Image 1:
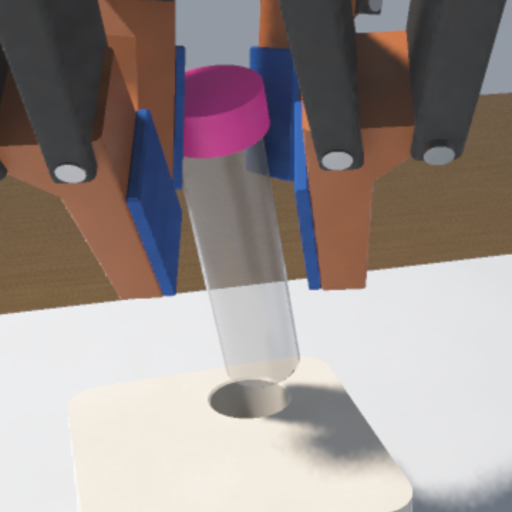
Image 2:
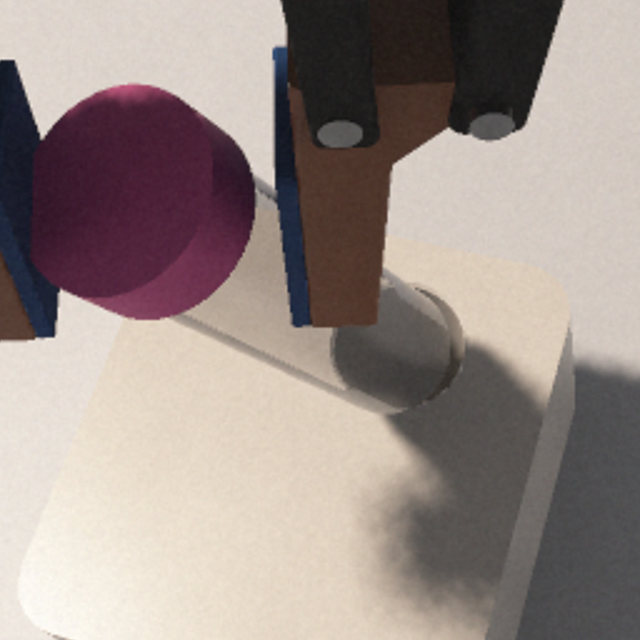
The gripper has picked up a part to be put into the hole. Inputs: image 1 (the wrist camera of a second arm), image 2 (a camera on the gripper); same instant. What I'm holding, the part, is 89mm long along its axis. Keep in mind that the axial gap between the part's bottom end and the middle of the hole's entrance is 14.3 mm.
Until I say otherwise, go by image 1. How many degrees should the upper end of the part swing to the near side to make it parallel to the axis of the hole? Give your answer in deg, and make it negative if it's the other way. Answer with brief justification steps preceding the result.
If it were straight, the part would be seen about 63° from end-on
It's seen about 47° from end-on
Its upper end leans 63 - 47 = 16° to the near side, so its bottom points to the far side
Answer: -16
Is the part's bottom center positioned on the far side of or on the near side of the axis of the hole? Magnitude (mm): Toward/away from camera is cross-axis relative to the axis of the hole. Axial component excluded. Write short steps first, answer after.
Image 1: bottom at [263, 362], hole at [250, 396]
Image 2: bottom at [390, 350], hole at [398, 344]
Let g be the gap along the axis, d the offset away from image 1's camera, and s the offset to the right in image 1
s ≈ 4.1 mm
In image 1 it looks 9.5 mm out along the axis: 0.87 g + 0.49 d = 9.5
In image 2 it looks -1.5 mm across the axis (right is positive): 0.72 d + 0.7 s = -1.5
Solving: g = 14.3 mm, d = -6.1 mm
Answer: 6.1 mm to the near side
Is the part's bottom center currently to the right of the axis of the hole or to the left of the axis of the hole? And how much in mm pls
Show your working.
Bottom at [263, 362], hole at [250, 396]
Gap along the axis ≈ 14.3 mm
Pushed straight in, it lands at [264, 406]
Its miss has a component of 14.0 px right
Scale that way ≈ 3.39 px/mm
Offset = 14.0 / 3.39 = 4.1 mm
Answer: 4.1 mm right
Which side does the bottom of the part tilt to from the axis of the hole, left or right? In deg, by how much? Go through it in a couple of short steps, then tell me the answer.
Bottom at [263, 362]
50 mm back along its center line: [234, 222]
If it were straight, that would be at [258, 198]
The difference has a component of 23.9 px left
At about 3.76 px/mm, that's 23.9 / 3.76 = 6.4 mm
Its upper end leans asin(6.4 / 50) = 7° that way, so its bottom points right
Answer: 7° right
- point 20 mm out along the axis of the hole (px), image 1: [247, 336]
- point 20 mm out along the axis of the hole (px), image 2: [383, 297]
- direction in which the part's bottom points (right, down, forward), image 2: [0.42, 0.31, 0.86]
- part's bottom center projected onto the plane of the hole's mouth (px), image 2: [401, 382]
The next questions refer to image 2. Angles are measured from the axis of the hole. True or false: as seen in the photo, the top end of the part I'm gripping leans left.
True
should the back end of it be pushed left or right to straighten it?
right
